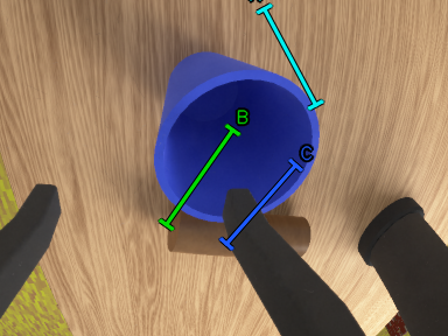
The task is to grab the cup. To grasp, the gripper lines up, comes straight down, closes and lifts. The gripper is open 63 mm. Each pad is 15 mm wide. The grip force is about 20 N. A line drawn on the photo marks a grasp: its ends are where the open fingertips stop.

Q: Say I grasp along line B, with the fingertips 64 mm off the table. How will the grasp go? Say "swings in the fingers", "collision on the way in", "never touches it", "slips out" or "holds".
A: holds
